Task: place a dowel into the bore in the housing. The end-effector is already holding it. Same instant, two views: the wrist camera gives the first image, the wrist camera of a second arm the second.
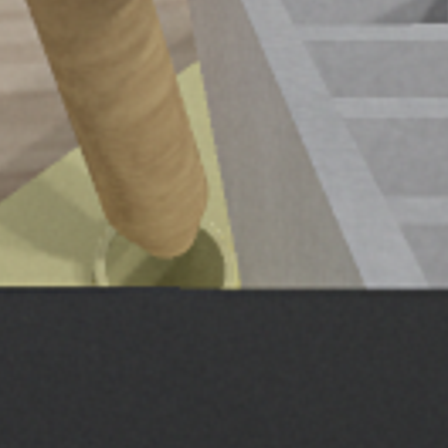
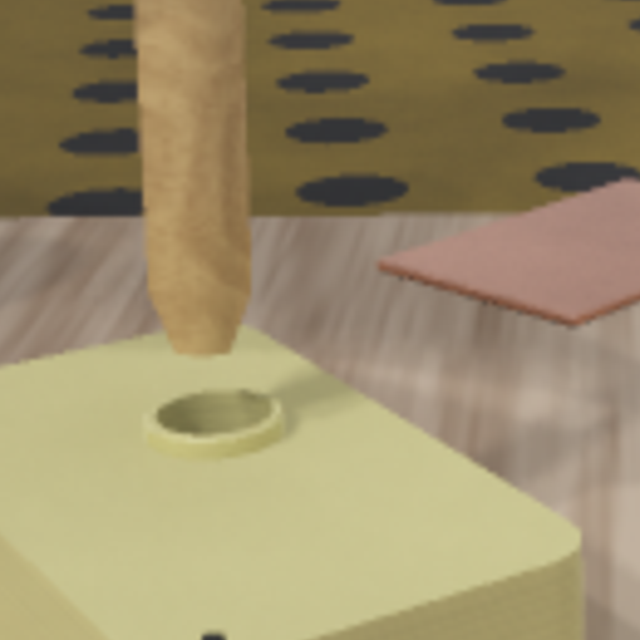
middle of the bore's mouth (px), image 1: (164, 266)
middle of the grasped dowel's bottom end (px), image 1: (167, 232)
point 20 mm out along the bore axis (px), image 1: (170, 165)
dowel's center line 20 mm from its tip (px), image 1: (132, 128)
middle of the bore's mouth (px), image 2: (214, 412)
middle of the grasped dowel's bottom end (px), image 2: (202, 352)
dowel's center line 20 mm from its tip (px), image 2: (196, 186)
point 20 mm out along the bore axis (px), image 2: (197, 257)
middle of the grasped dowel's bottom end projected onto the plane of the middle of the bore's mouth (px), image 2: (209, 412)
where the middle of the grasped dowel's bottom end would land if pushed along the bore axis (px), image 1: (165, 270)
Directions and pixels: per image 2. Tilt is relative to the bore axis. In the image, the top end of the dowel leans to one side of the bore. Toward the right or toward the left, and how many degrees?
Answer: Toward the right, 4°
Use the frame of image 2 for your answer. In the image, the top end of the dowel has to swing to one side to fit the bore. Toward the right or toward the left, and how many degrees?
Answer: Toward the left, 4°
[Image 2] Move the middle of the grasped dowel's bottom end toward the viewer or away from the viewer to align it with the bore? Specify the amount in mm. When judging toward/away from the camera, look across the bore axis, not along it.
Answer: 0.2 mm toward
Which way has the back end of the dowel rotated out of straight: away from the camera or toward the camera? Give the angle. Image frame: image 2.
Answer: Away from the camera, 12°
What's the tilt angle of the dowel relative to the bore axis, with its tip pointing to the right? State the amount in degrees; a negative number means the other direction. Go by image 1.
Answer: 13
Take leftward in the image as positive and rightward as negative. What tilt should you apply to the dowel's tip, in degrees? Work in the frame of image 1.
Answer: 13°
